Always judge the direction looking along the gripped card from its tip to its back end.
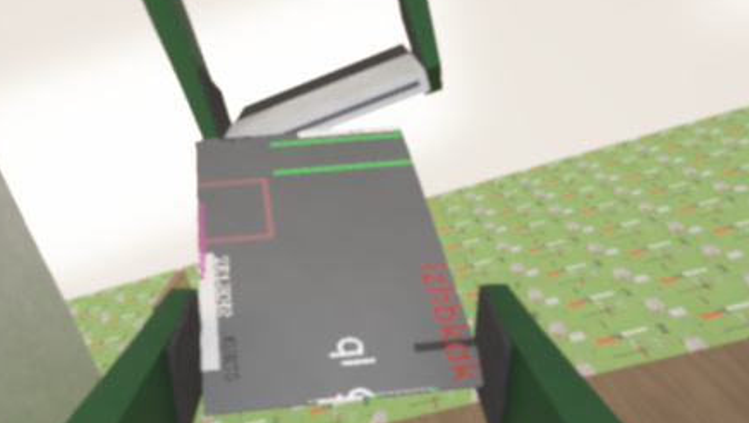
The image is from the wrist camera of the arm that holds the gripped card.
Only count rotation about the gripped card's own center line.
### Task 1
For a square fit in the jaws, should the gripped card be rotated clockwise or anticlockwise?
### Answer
Clockwise
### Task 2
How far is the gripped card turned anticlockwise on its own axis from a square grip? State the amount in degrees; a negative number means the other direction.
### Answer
+2
